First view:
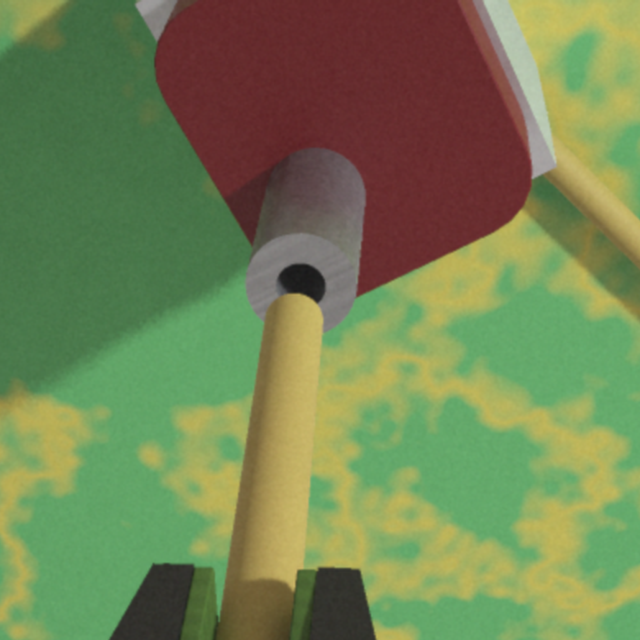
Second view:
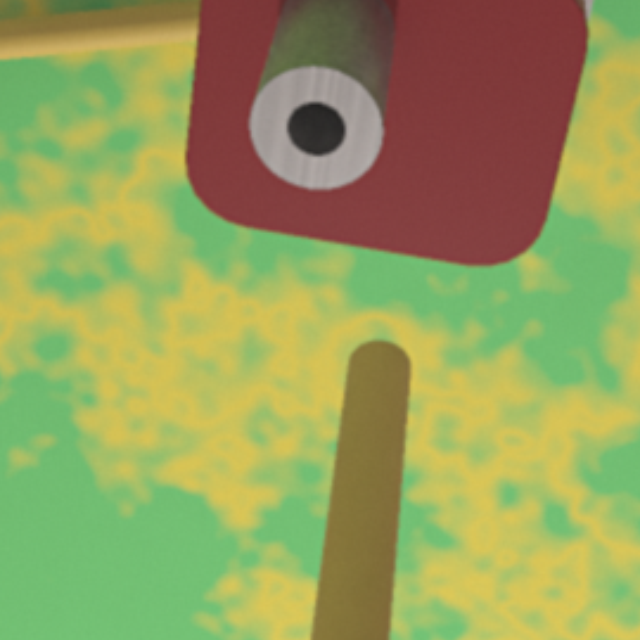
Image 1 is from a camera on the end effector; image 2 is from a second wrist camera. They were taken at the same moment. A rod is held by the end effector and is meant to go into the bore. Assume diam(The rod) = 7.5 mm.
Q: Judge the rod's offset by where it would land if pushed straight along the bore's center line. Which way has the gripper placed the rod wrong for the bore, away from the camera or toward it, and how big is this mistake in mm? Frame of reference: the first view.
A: Toward the camera, 16 mm.
